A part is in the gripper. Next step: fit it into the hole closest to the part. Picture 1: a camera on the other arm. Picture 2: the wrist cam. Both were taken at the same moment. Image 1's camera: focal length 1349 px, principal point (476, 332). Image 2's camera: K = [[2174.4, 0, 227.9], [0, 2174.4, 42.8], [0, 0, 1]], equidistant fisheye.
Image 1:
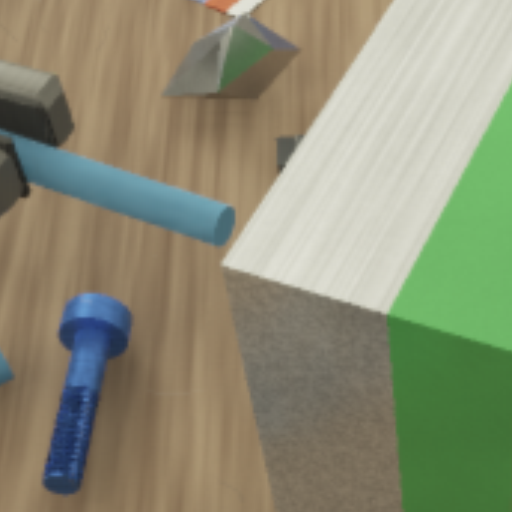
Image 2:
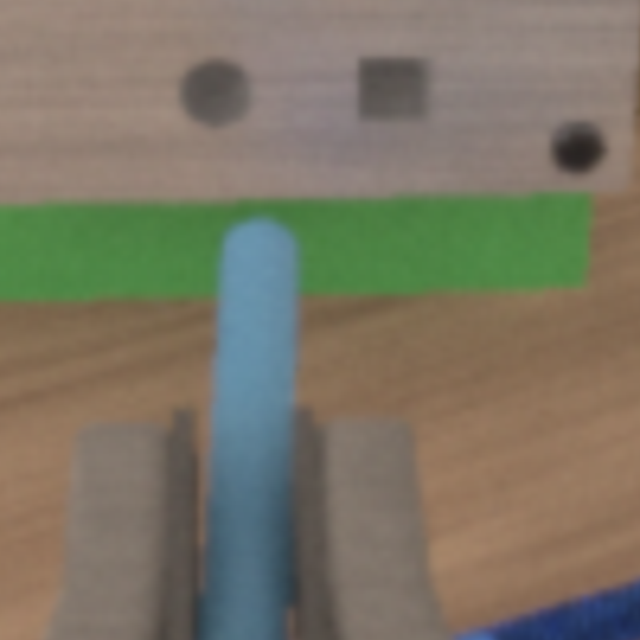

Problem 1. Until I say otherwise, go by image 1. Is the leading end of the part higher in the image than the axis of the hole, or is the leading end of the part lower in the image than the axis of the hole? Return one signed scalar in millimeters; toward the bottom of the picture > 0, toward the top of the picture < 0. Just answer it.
4.0
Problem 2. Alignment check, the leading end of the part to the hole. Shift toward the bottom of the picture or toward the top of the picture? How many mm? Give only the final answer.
up, 4.0 mm
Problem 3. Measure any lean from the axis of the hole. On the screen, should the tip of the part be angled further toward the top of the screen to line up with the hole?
Yes
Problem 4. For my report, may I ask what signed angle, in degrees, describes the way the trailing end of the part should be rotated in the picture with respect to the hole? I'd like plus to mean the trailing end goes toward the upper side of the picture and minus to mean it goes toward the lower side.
-2°
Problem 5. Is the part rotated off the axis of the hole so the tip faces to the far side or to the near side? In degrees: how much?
near side, 1 degree
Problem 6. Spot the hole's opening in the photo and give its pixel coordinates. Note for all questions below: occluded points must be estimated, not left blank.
(387, 244)
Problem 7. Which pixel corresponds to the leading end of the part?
(224, 226)
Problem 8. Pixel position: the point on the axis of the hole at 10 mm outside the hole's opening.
(325, 227)
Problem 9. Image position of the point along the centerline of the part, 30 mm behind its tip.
(54, 169)
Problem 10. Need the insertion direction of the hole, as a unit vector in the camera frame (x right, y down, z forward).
[0.94, 0.27, -0.22]
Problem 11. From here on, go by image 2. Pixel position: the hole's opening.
(217, 93)
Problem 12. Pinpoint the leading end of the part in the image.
(260, 252)
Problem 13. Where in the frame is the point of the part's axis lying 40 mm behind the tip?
(248, 553)
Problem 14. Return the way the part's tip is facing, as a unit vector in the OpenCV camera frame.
[0.03, -0.45, 0.89]
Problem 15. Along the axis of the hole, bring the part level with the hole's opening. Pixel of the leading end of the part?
(255, 110)
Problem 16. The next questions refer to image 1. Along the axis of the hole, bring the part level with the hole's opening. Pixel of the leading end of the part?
(378, 270)
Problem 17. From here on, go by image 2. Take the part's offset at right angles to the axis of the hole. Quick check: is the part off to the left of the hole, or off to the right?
It's off to the right.
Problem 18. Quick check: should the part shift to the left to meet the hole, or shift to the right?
It should shift to the left.
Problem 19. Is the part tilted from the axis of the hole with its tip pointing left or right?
right
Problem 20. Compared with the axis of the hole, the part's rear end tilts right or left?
left
